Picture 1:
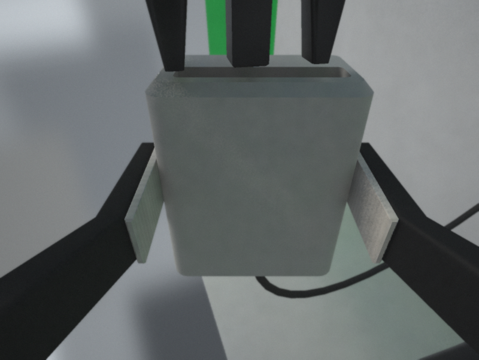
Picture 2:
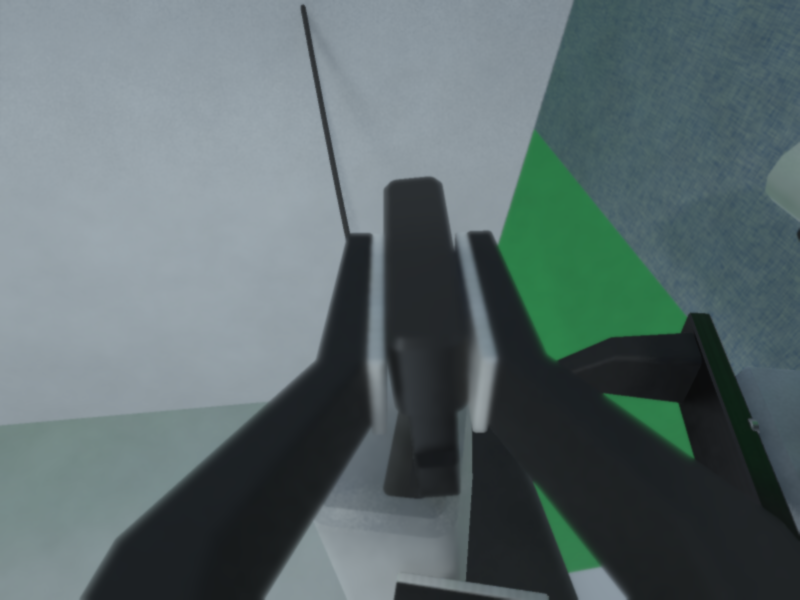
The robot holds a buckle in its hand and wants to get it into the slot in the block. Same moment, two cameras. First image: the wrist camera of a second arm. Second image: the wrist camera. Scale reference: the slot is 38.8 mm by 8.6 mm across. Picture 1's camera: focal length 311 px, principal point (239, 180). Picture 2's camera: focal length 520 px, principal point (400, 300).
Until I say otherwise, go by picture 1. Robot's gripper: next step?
Turn the buckle 10.7° clockwise, as seen from its back end. Move the buckle 3.2 mm to the right and 3.8 mm further from the camera. Then push it straight in.
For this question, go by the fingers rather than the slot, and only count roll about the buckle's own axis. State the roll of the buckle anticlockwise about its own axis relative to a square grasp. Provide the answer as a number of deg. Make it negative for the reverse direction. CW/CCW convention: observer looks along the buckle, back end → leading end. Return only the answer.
0.1
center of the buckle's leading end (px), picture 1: (247, 62)
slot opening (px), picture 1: (261, 71)
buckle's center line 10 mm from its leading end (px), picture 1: (247, 8)
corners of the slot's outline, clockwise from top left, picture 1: (178, 66), (342, 66), (353, 77), (171, 77)
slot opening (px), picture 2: (418, 411)
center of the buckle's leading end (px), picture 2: (433, 417)
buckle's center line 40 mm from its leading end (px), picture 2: (419, 257)
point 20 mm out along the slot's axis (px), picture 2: (410, 345)
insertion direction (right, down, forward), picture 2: [0.10, 0.75, 0.65]
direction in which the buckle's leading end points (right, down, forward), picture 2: [0.10, 0.75, 0.65]
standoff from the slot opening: 2.9 mm
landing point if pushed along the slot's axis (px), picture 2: (434, 426)
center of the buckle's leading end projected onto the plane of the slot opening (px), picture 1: (246, 76)
